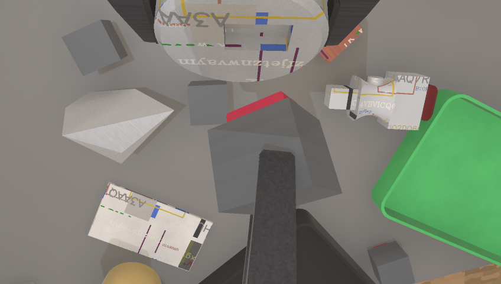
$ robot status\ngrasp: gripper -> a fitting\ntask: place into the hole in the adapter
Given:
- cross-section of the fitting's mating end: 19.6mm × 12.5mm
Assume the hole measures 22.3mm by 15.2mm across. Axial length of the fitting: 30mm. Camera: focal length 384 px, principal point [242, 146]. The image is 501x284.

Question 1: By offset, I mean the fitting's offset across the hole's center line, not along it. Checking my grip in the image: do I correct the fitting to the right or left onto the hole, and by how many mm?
Left, 2 mm

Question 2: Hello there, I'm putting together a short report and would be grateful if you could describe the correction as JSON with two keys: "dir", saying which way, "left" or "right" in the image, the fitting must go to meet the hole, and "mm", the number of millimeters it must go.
{"dir": "left", "mm": 2}

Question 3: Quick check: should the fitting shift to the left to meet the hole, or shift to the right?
It should shift to the left.

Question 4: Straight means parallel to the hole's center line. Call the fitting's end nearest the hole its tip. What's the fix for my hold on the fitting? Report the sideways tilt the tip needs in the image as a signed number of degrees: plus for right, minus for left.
12°

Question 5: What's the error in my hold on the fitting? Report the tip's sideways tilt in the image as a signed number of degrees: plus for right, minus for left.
-12°

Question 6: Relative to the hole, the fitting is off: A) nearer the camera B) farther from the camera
A

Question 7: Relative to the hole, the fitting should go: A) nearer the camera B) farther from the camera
B

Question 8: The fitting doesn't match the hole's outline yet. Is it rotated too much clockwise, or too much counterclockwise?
It's rotated too much counterclockwise.

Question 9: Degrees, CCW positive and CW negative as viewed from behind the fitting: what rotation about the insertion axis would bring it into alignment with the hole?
-31°

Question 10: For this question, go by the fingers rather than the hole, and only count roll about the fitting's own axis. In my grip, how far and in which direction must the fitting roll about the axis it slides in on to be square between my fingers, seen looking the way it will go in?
31° clockwise

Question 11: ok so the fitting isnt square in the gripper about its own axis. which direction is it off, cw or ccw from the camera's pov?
ccw
